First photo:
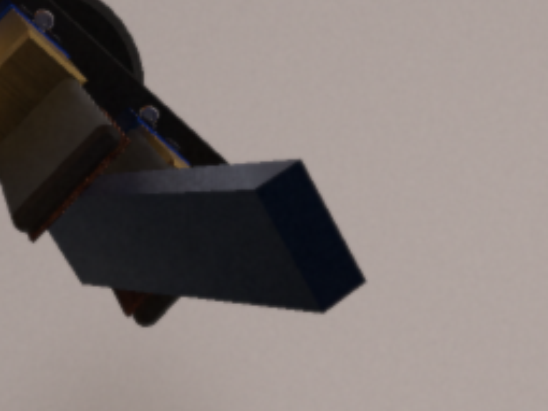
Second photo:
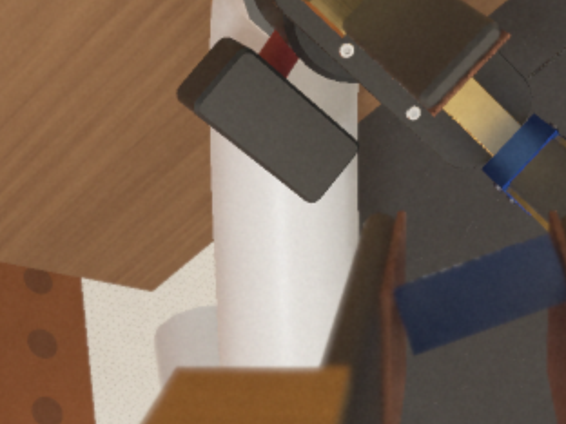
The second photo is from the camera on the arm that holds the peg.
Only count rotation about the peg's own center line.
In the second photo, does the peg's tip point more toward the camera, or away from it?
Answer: away

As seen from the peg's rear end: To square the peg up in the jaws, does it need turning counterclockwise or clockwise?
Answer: clockwise

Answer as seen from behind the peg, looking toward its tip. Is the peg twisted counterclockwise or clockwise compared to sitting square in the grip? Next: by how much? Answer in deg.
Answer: counterclockwise, 19.3°

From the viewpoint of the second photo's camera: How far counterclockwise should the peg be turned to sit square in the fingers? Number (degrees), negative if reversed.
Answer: -19.3

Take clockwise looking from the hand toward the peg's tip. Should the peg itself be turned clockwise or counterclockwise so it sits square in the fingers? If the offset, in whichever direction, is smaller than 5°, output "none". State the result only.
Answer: clockwise
